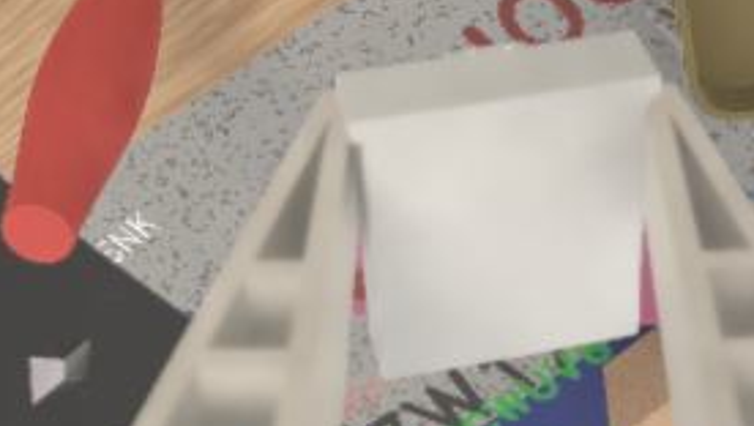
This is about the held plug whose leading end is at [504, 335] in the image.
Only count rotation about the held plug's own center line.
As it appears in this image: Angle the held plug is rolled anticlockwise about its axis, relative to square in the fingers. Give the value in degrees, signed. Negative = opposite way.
13.0
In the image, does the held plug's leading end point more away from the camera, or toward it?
Away
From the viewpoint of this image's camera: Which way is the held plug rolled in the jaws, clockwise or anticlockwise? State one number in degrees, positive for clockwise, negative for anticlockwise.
-13.0
